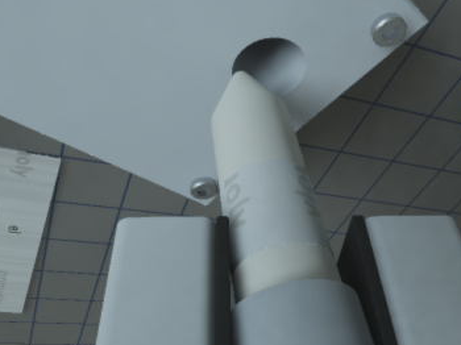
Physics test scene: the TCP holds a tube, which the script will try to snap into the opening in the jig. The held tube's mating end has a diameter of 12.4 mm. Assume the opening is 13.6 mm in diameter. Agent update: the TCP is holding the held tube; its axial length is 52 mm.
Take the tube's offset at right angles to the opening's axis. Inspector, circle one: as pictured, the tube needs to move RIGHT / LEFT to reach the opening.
Right
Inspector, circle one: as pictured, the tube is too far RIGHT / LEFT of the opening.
Left
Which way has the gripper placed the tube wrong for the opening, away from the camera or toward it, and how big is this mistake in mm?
Toward the camera, 1.6 mm.
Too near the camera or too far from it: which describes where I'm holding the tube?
Too near the camera.
